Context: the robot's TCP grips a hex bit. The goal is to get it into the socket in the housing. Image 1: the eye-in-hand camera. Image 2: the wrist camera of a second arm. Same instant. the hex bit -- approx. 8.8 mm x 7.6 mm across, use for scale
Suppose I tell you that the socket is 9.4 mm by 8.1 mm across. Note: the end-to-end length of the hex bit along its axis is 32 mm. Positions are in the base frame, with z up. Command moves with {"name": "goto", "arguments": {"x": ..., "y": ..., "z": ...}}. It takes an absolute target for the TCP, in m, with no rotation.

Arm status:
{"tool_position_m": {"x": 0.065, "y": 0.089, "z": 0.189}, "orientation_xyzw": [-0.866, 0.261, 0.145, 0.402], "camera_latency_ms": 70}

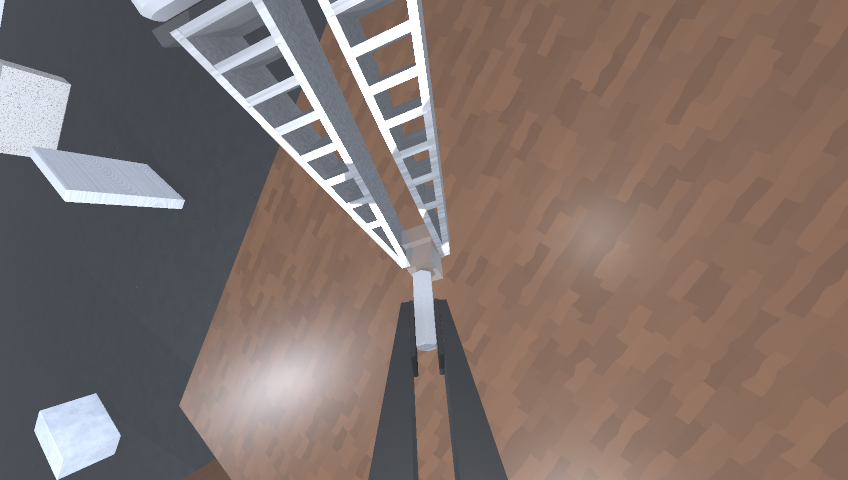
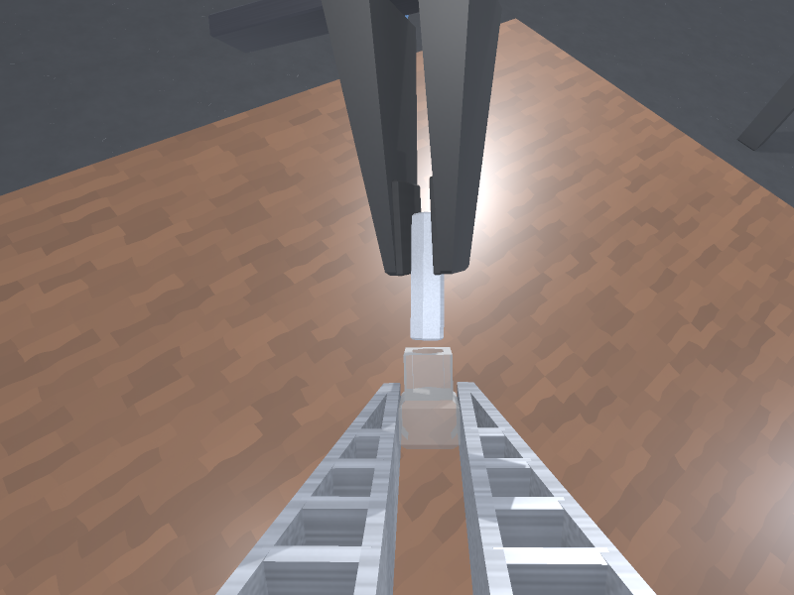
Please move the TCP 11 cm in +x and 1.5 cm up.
{"name": "goto", "arguments": {"x": 0.175, "y": 0.089, "z": 0.204}}
